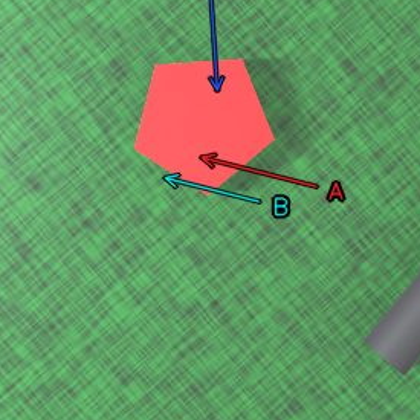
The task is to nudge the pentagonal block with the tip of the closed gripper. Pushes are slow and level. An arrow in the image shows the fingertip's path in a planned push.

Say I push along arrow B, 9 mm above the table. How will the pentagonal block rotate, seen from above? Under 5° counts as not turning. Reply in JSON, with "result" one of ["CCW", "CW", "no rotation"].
{"result": "CW"}
